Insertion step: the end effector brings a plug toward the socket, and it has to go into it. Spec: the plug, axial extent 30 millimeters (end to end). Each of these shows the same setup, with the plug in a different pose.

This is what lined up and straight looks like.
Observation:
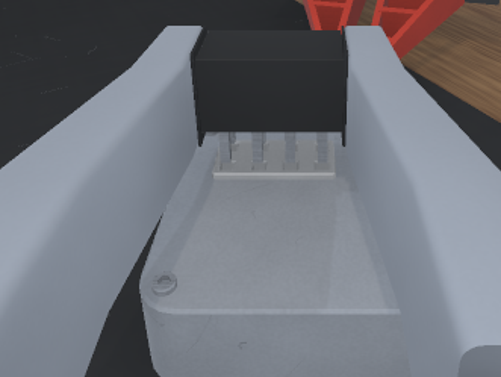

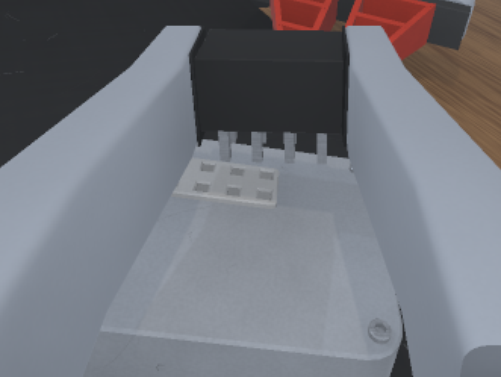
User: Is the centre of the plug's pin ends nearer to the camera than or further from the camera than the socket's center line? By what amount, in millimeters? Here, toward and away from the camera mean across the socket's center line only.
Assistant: 0.4 mm nearer

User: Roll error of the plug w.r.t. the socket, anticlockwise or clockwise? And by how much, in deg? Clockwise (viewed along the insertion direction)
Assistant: 2 deg clockwise

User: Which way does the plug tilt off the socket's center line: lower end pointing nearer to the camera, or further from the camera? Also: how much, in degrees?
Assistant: 0 deg

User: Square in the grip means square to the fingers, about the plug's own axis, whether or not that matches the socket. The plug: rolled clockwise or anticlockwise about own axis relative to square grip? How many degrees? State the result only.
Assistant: 2 deg clockwise
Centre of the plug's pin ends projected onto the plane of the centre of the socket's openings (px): [269, 184]

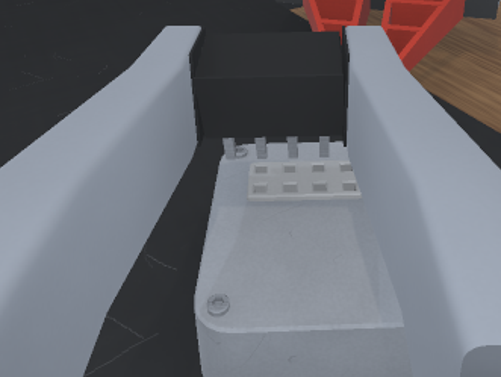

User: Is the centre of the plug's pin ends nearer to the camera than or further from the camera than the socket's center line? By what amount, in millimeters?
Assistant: 0.5 mm nearer

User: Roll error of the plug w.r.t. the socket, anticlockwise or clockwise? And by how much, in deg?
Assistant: 2 deg clockwise

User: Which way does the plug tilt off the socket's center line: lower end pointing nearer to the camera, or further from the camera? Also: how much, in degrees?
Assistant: 11 deg further

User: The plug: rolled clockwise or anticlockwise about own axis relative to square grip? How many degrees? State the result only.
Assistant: 0 deg
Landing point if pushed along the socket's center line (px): [279, 178]

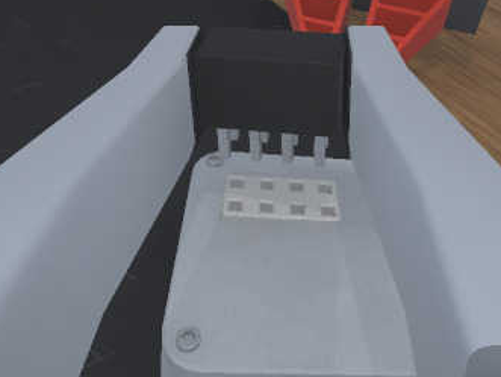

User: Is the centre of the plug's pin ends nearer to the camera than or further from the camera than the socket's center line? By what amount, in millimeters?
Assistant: 2.1 mm further

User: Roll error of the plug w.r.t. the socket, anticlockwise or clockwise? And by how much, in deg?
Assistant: 12 deg clockwise

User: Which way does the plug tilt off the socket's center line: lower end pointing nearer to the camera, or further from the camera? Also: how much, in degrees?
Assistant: 3 deg nearer

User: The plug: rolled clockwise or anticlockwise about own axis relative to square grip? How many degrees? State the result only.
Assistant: 8 deg clockwise
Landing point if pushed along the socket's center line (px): [269, 188]

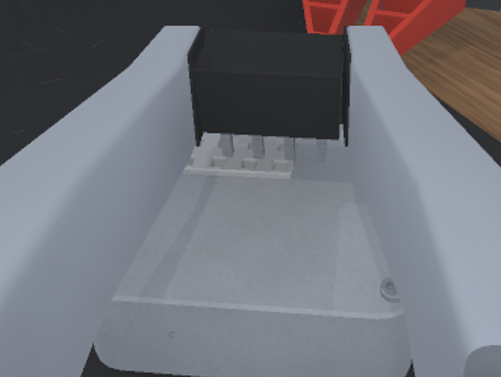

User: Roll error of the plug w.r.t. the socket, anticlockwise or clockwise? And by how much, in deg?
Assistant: 1 deg clockwise

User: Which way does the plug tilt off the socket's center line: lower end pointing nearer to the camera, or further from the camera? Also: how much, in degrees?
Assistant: 9 deg further

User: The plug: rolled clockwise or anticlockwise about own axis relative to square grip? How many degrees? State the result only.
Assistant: 5 deg clockwise
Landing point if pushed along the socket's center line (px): [277, 150]

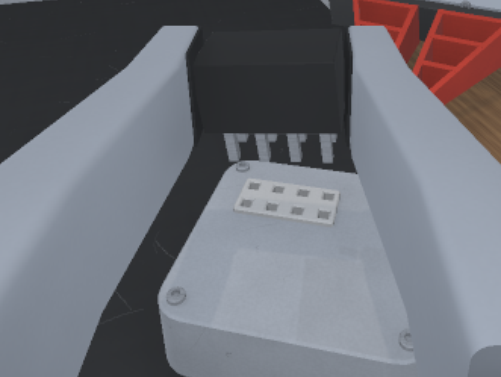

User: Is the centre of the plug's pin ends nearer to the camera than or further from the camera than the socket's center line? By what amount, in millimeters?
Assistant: 15.4 mm nearer

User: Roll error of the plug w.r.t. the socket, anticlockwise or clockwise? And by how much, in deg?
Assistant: 3 deg anticlockwise

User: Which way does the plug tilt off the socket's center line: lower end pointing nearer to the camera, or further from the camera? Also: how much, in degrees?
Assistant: 2 deg further

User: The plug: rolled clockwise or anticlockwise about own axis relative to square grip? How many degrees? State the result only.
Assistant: 8 deg clockwise
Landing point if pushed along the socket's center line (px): [285, 236]

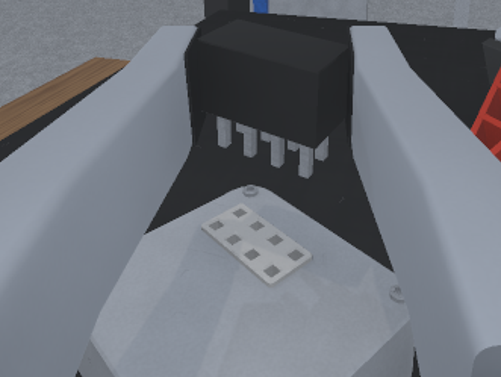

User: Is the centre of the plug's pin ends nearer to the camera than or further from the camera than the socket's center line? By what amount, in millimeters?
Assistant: 0.1 mm further

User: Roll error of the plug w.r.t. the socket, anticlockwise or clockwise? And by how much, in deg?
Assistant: 18 deg anticlockwise

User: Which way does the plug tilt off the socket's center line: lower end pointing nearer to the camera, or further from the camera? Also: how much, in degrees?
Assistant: 4 deg further

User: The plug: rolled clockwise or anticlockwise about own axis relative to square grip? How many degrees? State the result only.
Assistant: 28 deg clockwise
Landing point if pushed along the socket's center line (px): [274, 236]

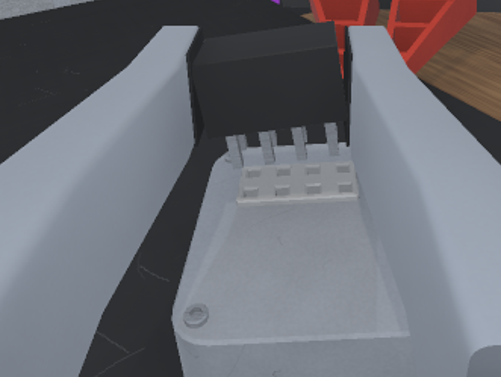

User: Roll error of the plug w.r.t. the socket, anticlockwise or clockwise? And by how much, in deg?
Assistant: 0 deg

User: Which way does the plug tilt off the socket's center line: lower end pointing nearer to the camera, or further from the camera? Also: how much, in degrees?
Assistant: 2 deg nearer

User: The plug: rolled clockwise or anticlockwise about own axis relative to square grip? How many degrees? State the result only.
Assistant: 0 deg
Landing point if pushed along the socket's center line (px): [289, 180]
